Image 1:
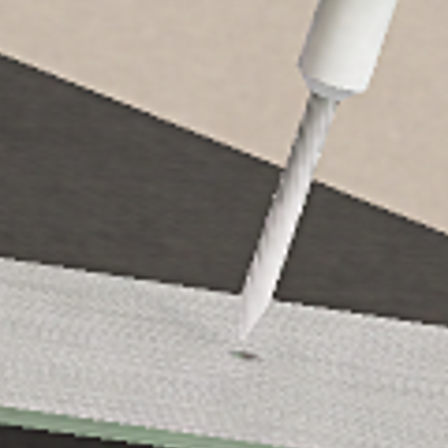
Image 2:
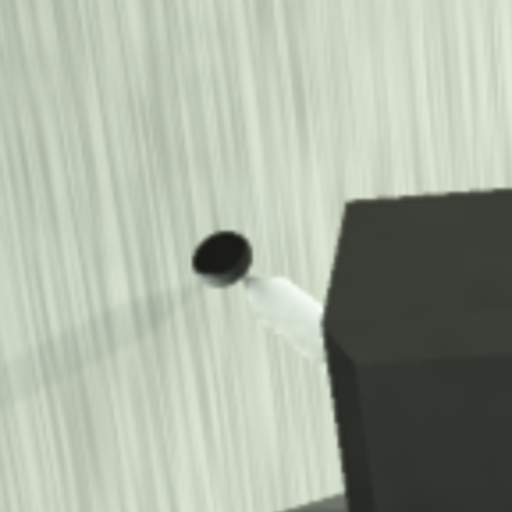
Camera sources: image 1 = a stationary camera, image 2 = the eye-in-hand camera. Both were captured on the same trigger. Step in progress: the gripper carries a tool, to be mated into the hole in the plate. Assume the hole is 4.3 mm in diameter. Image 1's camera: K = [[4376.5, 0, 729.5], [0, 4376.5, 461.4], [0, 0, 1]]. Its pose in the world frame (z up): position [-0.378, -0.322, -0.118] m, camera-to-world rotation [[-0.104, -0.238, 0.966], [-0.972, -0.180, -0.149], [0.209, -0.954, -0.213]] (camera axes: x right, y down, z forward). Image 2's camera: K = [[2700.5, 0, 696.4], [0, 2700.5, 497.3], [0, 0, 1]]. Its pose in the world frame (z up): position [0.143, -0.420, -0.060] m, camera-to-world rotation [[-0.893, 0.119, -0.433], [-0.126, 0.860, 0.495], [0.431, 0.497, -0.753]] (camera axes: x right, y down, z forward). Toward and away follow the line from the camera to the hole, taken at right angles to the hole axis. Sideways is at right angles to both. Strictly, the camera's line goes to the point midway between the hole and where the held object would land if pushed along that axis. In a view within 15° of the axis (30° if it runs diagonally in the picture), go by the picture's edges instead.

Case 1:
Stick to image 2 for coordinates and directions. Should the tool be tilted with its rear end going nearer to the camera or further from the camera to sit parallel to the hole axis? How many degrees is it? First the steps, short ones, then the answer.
If it were straight, the tool would be seen about 32° from end-on
It's seen about 29° from end-on
Its rear end leans 32 - 29 = 3° nearer to the camera, so its leading end points further from the camera
Answer: Further, 3°
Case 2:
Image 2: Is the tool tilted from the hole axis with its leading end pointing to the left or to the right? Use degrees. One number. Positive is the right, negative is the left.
-8
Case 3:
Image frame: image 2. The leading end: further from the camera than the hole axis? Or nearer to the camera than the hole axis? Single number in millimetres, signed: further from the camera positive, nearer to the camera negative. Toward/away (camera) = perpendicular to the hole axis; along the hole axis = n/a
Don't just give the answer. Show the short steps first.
Image 2: leading end at (245, 278), hole at (222, 259)
Image 1: leading end at (241, 339), hole at (243, 355)
Let g be the gap along the axis, d the offset away from image 2's camera, and s the offset to the right in image 2
s ≈ 0.5 mm
In image 2 it looks 1.9 mm out along the axis: 0.52 g + 0.86 d = 1.9
In image 1 it looks 1.7 mm out along the axis: 0.98 g - 0.12 d - 0.17 s = 1.7
Solving: g = 1.9 mm, d = 1.0 mm
Answer: 1.0
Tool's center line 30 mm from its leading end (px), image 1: (328, 84)
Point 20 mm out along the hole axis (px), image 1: (277, 177)
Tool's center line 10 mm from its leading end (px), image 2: (306, 325)
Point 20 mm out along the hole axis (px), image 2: (319, 398)
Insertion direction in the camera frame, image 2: [-0.43, -0.50, 0.75]
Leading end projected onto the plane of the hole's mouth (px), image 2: (236, 265)
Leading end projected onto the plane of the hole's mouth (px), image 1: (238, 356)
